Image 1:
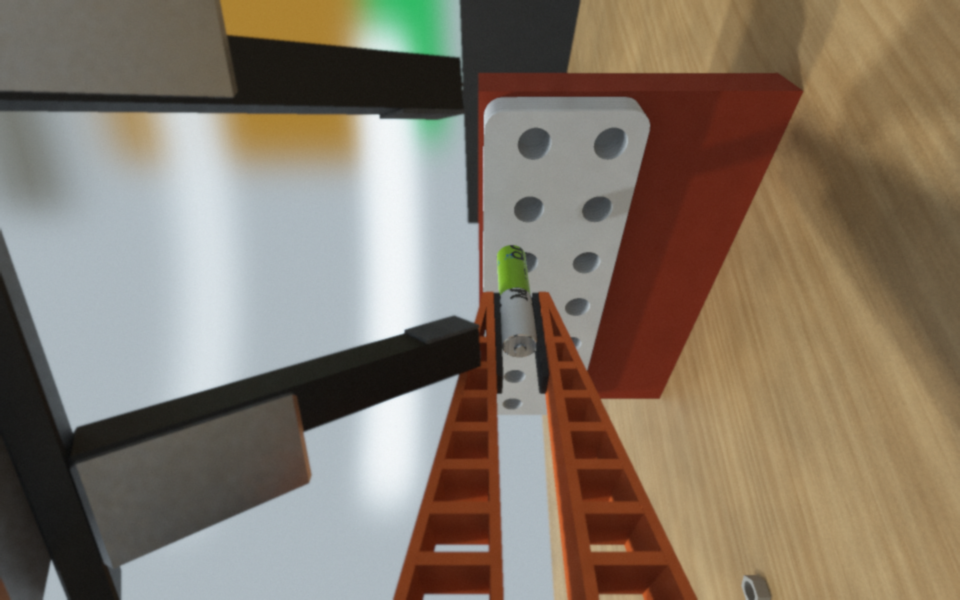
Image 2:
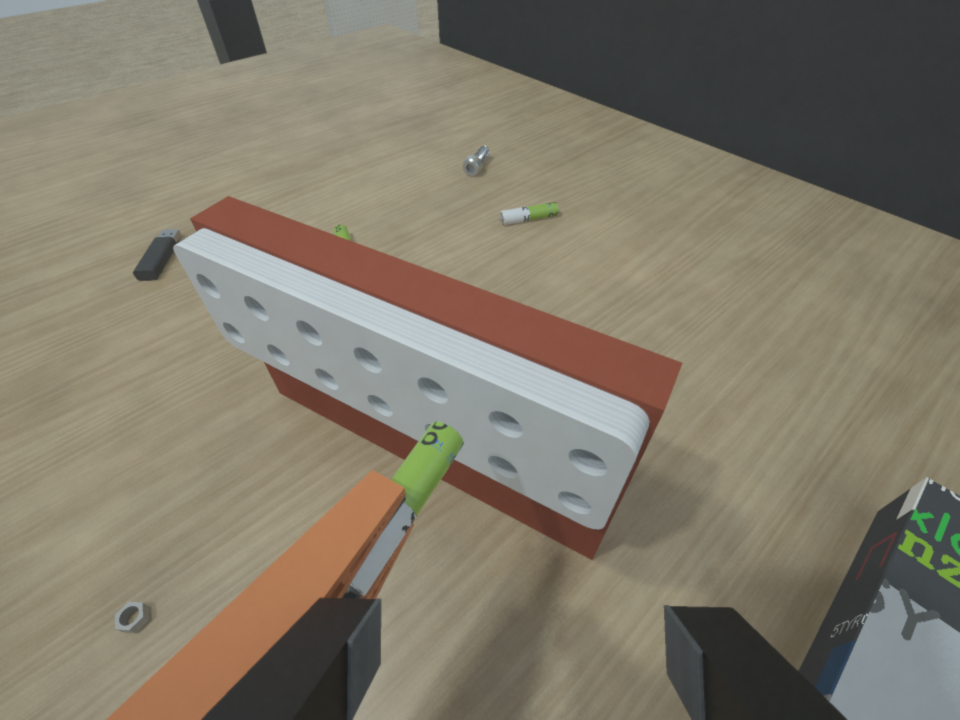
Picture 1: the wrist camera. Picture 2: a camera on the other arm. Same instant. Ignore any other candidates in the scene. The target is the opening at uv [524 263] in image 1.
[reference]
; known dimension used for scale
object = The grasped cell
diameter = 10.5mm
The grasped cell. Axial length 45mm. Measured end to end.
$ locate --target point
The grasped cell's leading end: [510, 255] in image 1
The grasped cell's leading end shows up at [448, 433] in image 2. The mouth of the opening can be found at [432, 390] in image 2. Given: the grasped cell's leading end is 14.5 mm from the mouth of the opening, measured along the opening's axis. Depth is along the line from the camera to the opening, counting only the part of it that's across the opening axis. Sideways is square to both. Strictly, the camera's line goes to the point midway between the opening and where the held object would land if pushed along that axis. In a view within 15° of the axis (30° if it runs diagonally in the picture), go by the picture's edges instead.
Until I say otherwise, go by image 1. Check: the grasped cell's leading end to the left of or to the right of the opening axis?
left
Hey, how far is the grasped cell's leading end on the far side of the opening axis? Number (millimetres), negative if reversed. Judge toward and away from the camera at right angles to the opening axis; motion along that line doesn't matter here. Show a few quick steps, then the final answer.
Image 1: tip at [510, 255], opening at [524, 263]
Image 2: tip at [448, 433], opening at [432, 390]
Let g be the gap along the axis, d the offset away from image 1's camera, and s the offset to the right in image 1
s ≈ -4.9 mm
In image 1 it looks -3.2 mm out along the axis: 0.63 g + 0.77 d + 0.02 s = -3.2
In image 2 it looks 10.6 mm across the axis (right is positive): -0.83 d + 0.55 s = 10.6
Solving: g = 14.7 mm, d = -16.0 mm
Answer: -16.0
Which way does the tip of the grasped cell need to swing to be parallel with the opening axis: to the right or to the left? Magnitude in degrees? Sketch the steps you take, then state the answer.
Tip at [510, 255]
30 mm back along its center line: [516, 313]
If it were straight, that would be at [515, 314]
The difference has a component of 1.0 px to the right
At about 3.15 px/mm, that's 1.0 / 3.15 = 0.3 mm
Its back end leans asin(0.3 / 30) = 1° that way, so its tip points to the left
Answer: 1 degree right
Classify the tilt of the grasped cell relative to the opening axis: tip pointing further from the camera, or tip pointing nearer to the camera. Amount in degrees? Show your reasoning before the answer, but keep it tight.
Tip at [510, 255]
30 mm back along its center line: [516, 313]
If it were straight, that would be at [515, 314]
The difference has a component of 0.5 px nearer to the camera
At about 2.2 px/mm, that's 0.5 / 2.2 = 0.2 mm
Its back end leans asin(0.2 / 30) = 0° that way
Answer: 0 degrees
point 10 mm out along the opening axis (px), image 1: [526, 279]
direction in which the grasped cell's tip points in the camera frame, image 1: [-0.01, -0.68, 0.73]
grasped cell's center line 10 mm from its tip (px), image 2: [428, 462]
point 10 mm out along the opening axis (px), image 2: [414, 413]
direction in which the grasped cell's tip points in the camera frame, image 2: [0.49, -0.66, 0.57]
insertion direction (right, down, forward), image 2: [0.49, -0.65, 0.58]
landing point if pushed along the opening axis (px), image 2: [474, 396]
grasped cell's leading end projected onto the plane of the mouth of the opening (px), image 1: [509, 232]
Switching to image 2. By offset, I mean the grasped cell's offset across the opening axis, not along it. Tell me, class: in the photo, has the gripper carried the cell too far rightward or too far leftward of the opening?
It has carried it too far rightward.
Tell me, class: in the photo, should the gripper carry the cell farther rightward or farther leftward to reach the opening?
It should carry it farther leftward.
